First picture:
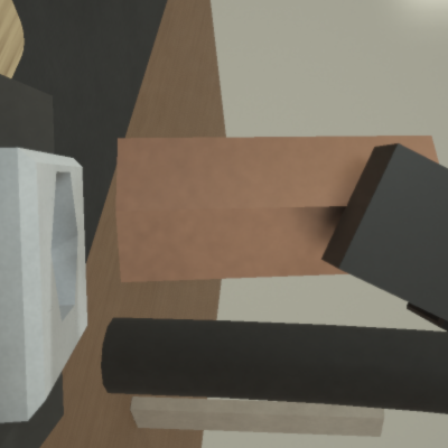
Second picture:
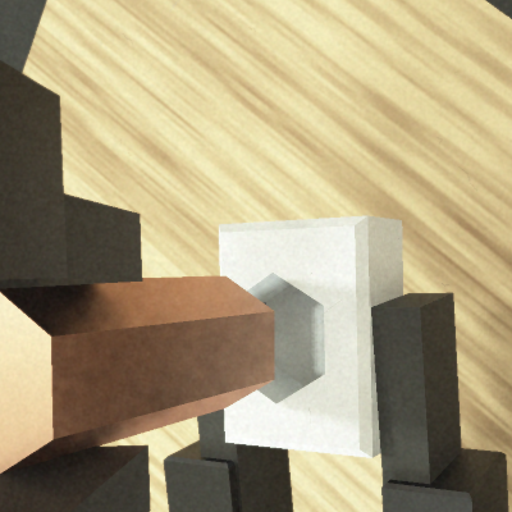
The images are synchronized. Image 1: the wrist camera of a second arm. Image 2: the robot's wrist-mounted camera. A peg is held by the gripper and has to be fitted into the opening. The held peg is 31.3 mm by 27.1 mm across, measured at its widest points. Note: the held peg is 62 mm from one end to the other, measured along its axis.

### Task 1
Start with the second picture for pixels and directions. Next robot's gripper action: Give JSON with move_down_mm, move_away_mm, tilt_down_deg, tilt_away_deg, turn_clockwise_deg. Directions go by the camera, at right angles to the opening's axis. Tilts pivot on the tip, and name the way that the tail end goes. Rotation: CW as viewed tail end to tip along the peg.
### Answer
{"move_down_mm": 1.1, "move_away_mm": -6.2, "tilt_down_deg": 0, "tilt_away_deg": 0, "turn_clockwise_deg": -2}
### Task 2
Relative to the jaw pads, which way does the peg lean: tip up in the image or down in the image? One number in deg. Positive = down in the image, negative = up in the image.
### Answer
0
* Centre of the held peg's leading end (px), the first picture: [122, 209]
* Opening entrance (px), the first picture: [66, 242]
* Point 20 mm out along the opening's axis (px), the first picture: [167, 239]
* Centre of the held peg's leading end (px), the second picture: [225, 342]
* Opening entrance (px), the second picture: [274, 338]
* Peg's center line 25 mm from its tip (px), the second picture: [151, 354]
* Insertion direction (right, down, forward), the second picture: [0.45, -0.05, 0.89]
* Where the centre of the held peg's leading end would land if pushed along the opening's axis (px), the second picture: [253, 337]
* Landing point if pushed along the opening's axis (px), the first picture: [65, 211]
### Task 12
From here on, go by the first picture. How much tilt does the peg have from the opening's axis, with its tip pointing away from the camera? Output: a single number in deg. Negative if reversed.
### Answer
0
